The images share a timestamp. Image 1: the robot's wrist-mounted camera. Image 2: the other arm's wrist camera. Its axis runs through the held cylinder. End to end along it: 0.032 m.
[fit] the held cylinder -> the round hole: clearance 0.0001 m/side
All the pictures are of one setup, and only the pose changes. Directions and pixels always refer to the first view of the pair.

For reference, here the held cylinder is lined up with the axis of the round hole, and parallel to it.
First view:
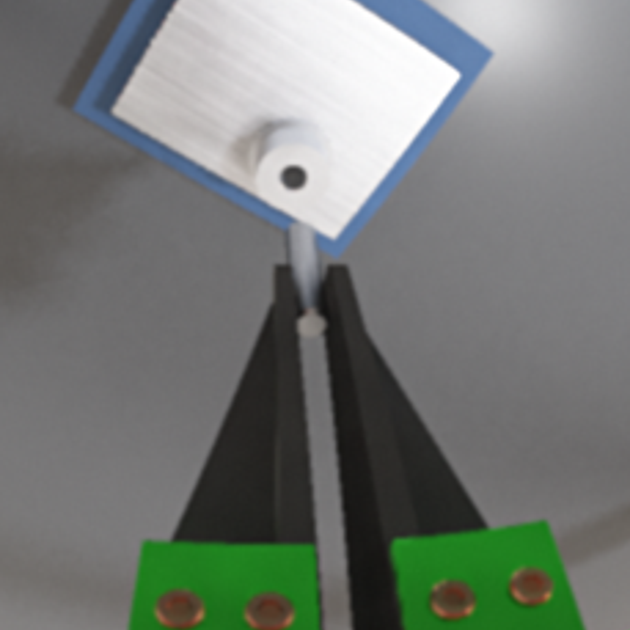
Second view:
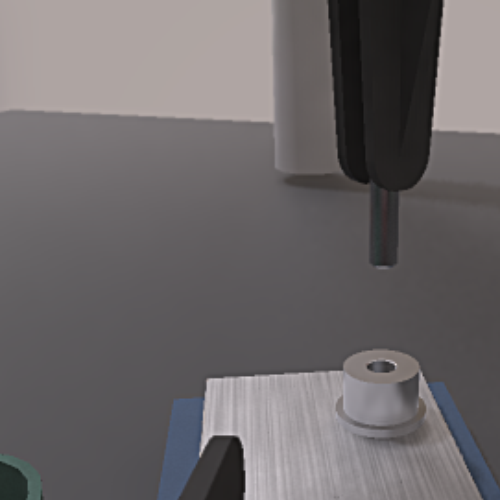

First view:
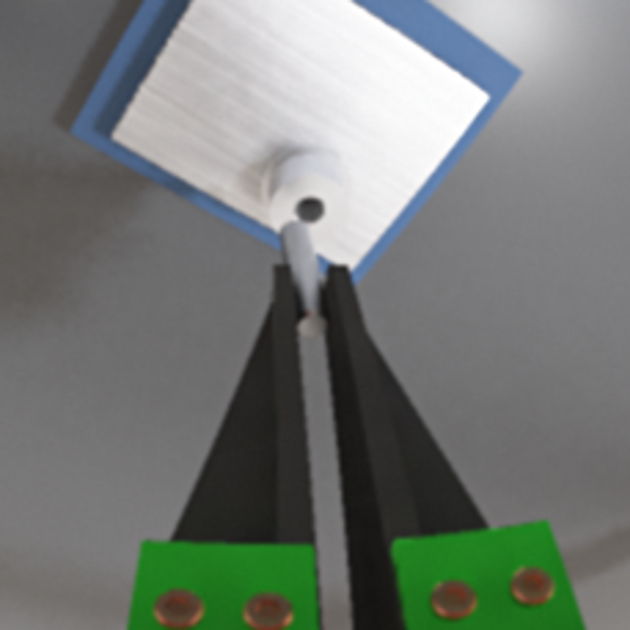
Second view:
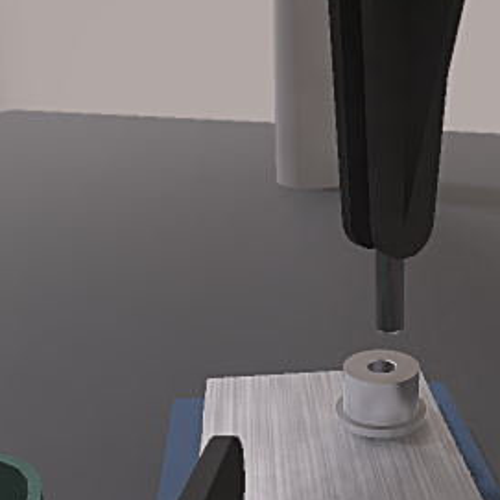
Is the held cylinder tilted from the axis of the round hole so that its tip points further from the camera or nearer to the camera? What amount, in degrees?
nearer, 2°
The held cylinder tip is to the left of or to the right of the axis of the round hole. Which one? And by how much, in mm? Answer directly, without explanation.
left, 4 mm
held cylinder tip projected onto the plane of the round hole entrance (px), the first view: (291, 205)
